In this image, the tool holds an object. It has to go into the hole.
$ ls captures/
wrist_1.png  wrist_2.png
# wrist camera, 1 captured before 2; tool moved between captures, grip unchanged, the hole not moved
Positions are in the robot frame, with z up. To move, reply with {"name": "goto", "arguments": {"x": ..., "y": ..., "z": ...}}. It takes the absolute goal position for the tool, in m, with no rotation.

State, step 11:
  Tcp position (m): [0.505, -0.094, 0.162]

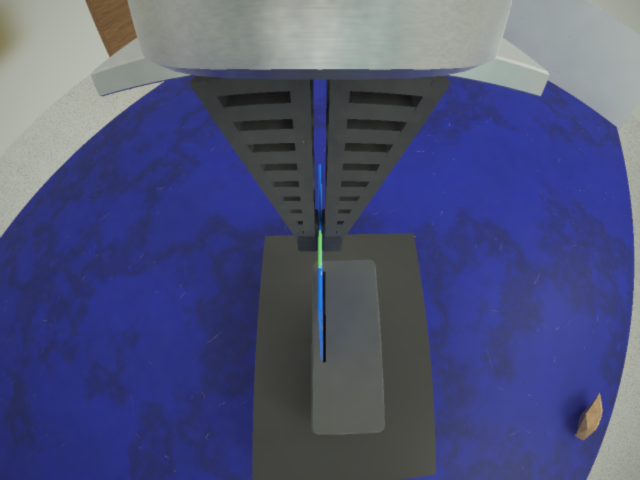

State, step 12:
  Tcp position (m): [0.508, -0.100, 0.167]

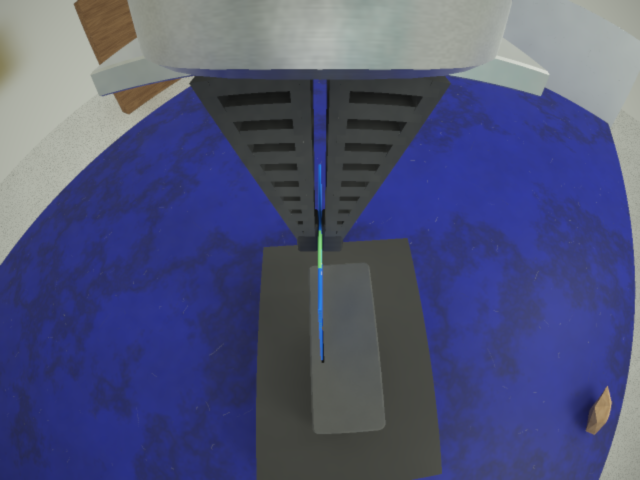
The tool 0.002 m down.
{"name": "goto", "arguments": {"x": 0.508, "y": -0.100, "z": 0.165}}
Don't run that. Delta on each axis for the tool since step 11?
[0.003, -0.006, 0.005]
